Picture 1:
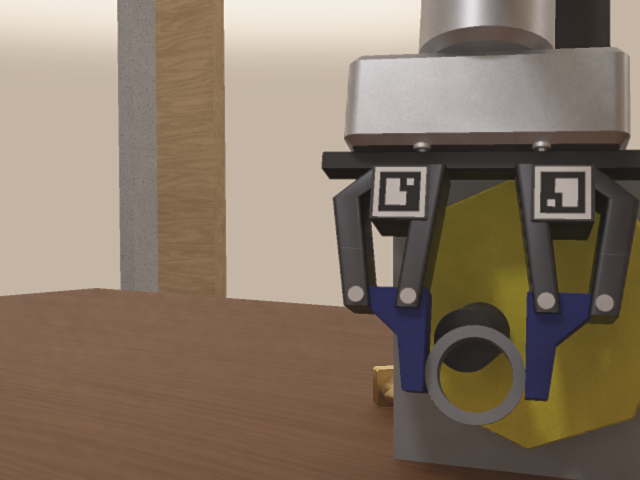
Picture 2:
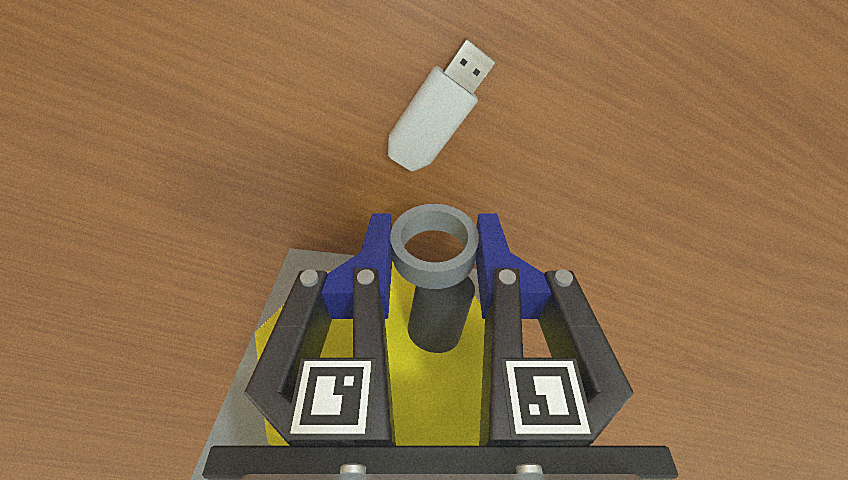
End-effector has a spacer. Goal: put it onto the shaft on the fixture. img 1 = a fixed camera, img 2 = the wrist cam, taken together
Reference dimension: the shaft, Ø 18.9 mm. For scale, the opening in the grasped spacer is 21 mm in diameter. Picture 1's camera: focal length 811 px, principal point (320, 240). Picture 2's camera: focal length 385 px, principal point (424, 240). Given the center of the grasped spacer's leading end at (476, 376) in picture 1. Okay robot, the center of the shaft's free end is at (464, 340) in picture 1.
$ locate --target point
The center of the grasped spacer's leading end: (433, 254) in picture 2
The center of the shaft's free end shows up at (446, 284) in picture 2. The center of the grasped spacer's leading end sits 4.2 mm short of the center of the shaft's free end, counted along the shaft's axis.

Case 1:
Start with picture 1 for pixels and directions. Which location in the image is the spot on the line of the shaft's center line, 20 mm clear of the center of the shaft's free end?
(448, 351)
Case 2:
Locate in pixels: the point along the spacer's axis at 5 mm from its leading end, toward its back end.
(475, 375)
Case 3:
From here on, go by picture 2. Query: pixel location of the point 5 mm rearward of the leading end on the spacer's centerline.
(434, 244)
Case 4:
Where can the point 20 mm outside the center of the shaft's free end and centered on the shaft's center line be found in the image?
(459, 233)
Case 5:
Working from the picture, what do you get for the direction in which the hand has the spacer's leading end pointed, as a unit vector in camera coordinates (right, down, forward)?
[0.00, 0.63, 0.77]
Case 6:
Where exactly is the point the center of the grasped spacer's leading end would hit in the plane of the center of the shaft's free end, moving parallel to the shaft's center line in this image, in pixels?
(431, 263)
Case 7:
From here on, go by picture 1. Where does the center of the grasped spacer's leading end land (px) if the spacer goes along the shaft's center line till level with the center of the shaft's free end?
(479, 374)
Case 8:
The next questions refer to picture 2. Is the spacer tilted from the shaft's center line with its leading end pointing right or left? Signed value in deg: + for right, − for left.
6
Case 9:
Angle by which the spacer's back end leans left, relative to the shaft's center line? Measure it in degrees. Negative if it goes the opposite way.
6
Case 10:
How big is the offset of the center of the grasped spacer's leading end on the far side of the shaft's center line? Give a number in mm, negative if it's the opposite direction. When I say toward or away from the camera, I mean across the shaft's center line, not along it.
8.6
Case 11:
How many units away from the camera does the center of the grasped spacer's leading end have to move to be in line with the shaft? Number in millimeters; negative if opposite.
-8.6
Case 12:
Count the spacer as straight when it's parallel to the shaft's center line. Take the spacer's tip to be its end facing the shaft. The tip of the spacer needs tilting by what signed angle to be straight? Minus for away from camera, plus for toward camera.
+16°
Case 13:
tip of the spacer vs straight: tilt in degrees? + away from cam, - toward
+16°
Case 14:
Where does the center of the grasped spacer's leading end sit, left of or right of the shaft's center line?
Left
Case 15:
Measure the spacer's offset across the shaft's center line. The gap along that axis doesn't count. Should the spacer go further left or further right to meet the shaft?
right
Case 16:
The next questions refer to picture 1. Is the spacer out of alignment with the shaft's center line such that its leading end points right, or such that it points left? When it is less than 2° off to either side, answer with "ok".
Left
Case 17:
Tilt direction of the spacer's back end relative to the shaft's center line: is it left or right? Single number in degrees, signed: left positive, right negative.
-9
